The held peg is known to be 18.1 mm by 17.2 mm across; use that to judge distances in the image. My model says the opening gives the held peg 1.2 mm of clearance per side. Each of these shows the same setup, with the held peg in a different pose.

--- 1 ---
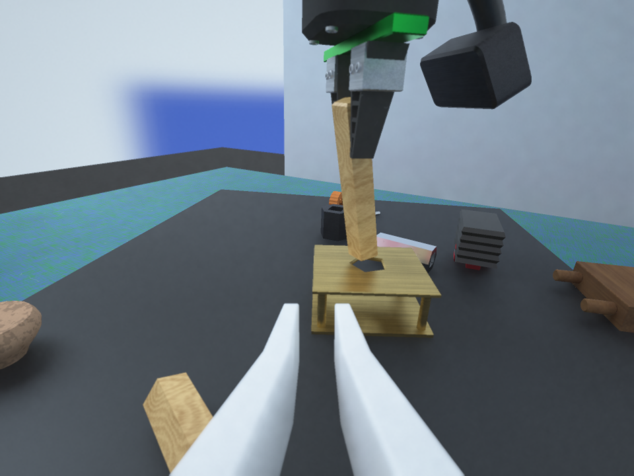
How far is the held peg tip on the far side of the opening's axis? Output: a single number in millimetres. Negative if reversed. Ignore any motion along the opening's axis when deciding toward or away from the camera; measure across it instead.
4
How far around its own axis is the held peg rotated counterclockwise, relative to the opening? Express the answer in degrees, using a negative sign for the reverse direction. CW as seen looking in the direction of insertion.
1
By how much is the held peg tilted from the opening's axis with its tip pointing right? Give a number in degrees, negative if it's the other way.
8

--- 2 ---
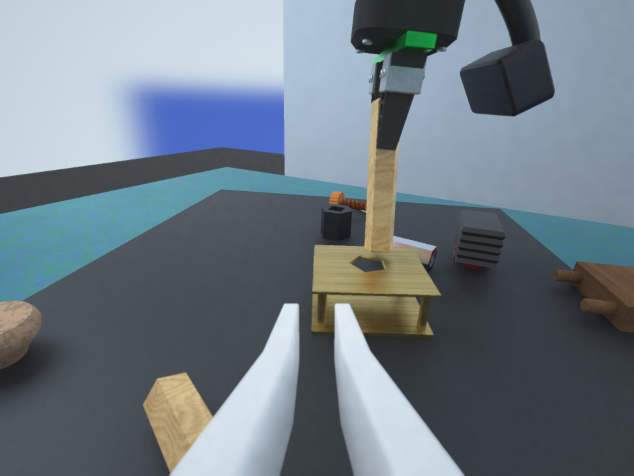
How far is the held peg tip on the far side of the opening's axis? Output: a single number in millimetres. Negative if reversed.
12
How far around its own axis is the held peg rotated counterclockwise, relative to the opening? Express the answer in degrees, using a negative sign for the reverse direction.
-23
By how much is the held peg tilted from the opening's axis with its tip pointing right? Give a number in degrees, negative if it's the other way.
3

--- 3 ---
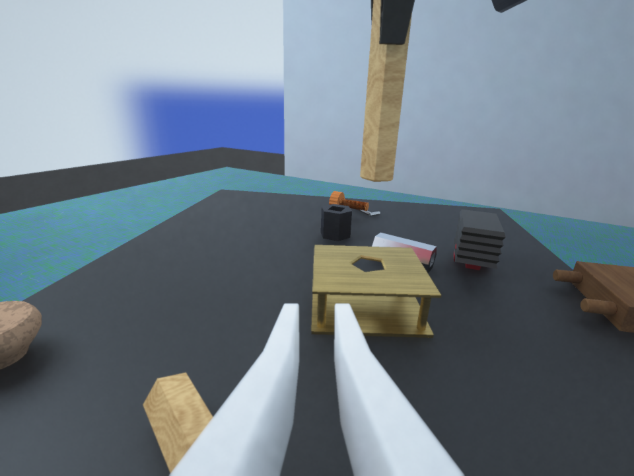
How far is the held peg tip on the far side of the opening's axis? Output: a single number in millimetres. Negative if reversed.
0
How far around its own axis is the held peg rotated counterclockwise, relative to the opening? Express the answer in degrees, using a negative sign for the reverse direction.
0
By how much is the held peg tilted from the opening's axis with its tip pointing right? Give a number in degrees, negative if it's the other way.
0

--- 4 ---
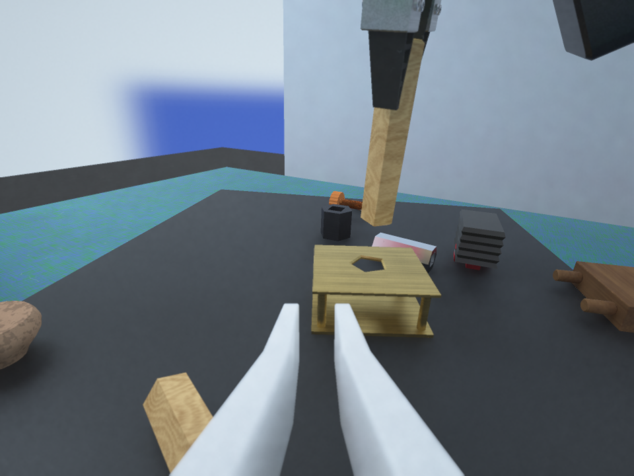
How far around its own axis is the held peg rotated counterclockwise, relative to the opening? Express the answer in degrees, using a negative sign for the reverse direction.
-1
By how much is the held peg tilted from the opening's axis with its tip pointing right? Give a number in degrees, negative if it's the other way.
-2

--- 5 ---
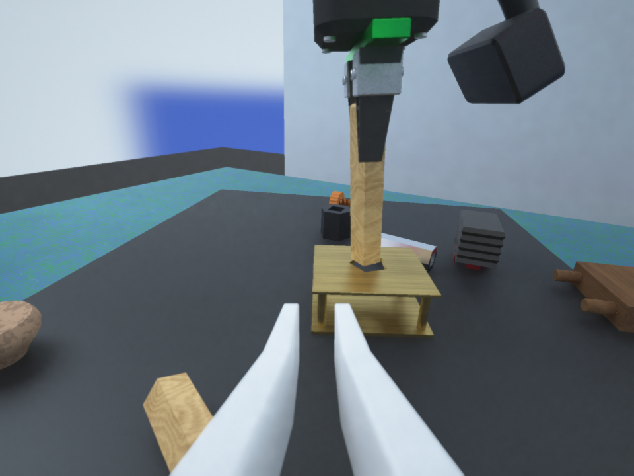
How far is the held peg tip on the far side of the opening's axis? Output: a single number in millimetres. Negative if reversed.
2
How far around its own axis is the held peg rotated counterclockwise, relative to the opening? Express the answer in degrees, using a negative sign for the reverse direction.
1
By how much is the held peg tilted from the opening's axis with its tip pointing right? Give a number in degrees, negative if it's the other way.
3
